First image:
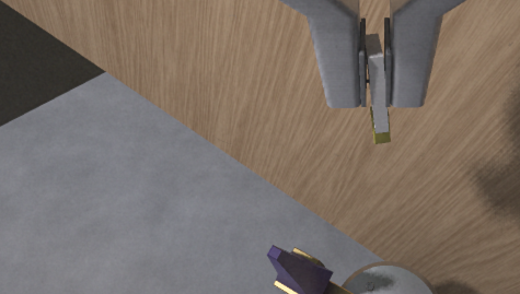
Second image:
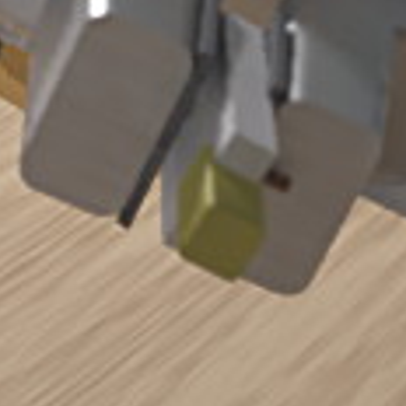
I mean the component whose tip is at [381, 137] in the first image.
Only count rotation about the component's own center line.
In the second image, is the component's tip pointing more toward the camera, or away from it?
toward
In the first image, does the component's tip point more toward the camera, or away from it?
away
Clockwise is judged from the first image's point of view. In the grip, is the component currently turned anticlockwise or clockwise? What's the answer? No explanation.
anticlockwise
